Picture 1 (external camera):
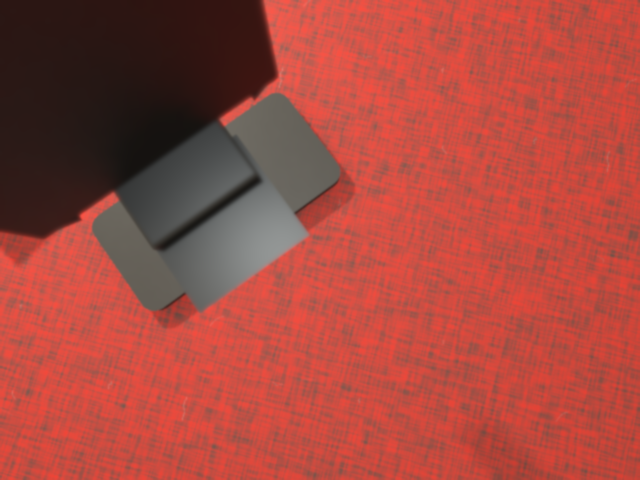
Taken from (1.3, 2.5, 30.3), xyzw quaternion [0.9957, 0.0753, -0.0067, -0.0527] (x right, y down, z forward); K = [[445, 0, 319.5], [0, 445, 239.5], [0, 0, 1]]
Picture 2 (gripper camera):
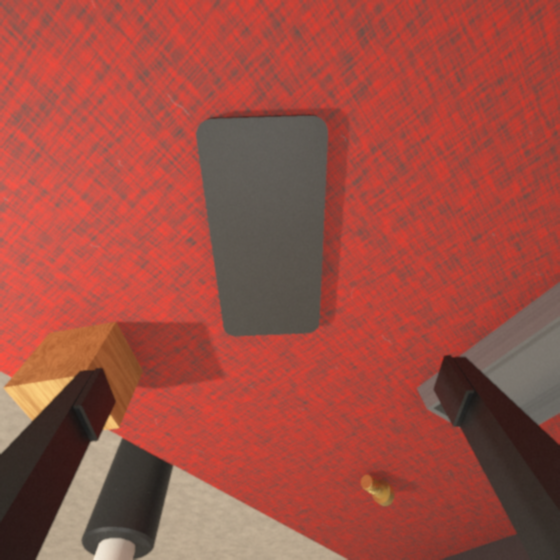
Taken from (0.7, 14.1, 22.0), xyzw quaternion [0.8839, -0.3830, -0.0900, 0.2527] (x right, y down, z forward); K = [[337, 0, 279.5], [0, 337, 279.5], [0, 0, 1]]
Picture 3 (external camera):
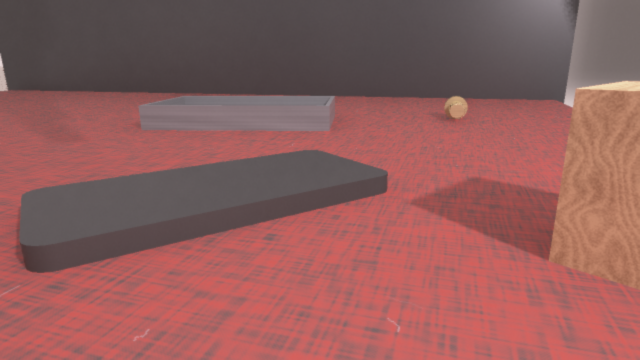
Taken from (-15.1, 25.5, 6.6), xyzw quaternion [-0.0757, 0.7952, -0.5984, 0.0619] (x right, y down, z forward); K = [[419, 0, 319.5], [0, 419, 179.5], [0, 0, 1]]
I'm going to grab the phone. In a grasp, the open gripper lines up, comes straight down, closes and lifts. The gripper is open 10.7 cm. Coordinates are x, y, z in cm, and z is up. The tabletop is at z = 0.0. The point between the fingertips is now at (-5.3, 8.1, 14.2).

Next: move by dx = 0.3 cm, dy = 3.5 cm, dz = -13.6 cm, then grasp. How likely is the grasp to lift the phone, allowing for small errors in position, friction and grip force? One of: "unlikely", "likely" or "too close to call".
unlikely
